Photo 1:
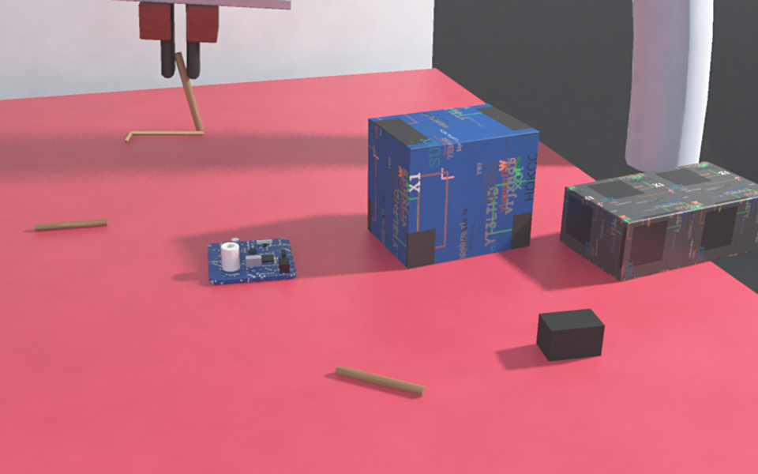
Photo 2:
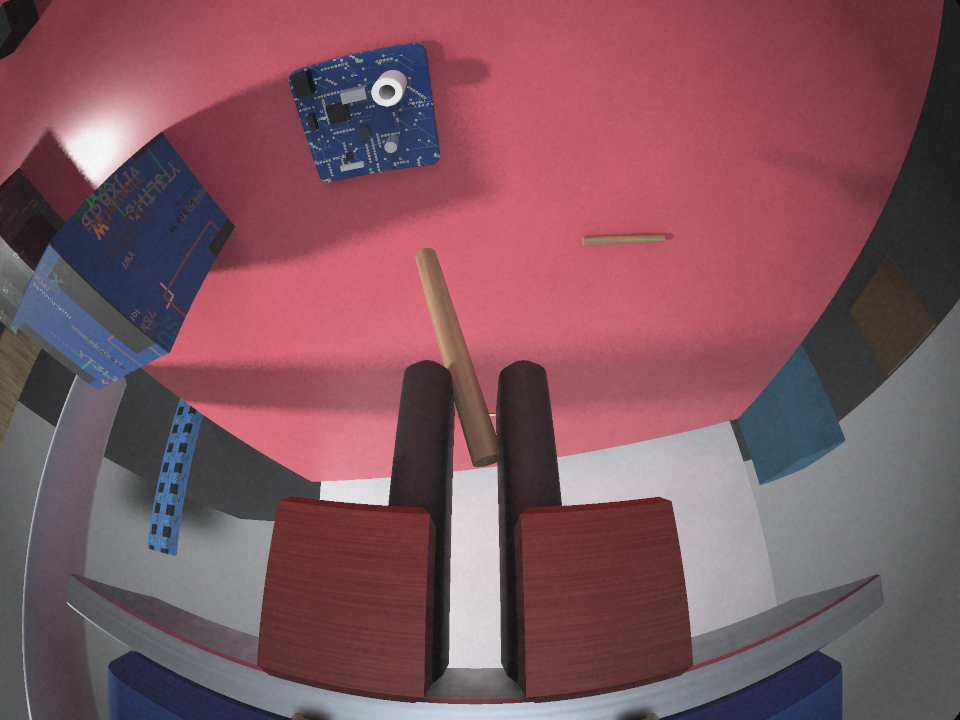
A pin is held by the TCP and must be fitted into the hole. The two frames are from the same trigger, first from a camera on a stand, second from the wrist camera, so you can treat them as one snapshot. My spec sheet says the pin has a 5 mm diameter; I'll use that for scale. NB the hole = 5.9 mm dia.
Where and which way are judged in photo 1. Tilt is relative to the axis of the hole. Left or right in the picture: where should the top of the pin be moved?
Right
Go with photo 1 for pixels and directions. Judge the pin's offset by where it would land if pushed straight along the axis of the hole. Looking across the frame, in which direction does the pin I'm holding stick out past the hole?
To the left.
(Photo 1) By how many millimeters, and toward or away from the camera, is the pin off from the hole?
23.0 mm away from the camera.
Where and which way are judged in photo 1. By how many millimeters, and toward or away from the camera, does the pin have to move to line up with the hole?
23.0 mm toward the camera.
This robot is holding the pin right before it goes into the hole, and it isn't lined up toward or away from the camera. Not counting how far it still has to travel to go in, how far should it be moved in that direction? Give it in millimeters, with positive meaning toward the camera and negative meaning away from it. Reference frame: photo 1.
+23.0 mm
